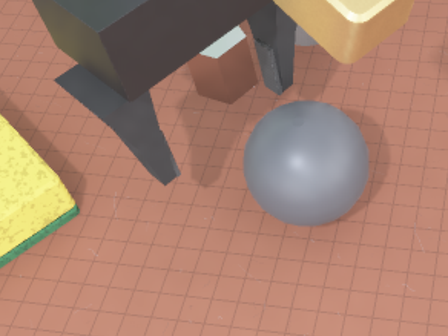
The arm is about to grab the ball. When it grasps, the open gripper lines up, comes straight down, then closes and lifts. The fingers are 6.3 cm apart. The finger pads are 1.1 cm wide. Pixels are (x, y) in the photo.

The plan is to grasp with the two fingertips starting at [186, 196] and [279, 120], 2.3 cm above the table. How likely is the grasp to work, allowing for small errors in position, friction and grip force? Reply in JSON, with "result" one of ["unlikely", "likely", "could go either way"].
{"result": "unlikely"}
